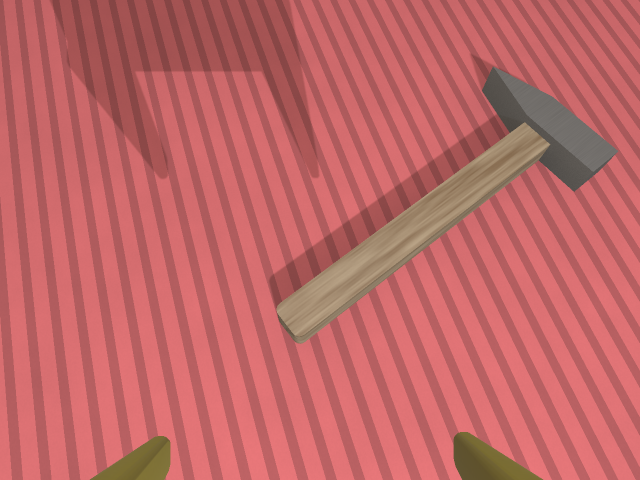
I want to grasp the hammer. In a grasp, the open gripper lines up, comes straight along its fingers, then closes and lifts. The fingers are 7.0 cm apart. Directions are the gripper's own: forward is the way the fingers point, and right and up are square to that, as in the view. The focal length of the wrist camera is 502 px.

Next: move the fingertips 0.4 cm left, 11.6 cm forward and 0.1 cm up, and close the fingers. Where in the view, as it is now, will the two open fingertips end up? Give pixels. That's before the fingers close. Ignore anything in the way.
[229, 343] and [375, 341]

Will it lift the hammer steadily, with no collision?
No.

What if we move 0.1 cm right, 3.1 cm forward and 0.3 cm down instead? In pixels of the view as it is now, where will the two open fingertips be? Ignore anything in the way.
[200, 417] and [427, 414]

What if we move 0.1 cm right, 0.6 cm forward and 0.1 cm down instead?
[181, 448] and [452, 444]

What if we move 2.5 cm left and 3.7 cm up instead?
[64, 302] and [351, 299]

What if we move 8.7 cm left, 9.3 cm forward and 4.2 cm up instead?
[24, 262] and [190, 261]

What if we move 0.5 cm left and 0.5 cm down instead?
[148, 472] and [432, 468]

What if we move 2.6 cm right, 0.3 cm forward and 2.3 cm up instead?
[278, 354] and [553, 351]

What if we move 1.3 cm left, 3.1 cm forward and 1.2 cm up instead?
[155, 370] and [383, 367]
